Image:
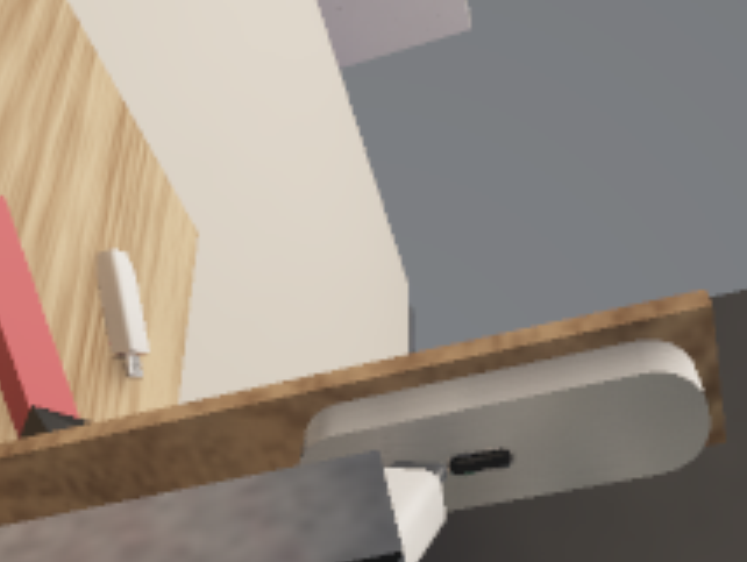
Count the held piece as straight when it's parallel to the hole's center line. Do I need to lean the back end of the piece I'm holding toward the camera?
No.
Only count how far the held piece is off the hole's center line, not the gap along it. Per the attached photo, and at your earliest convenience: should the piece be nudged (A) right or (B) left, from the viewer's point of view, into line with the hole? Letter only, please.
A
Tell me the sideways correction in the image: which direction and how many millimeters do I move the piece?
Right, 8.1 mm
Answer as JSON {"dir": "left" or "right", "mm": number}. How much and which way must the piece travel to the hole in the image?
{"dir": "right", "mm": 8.1}
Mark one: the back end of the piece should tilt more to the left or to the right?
right
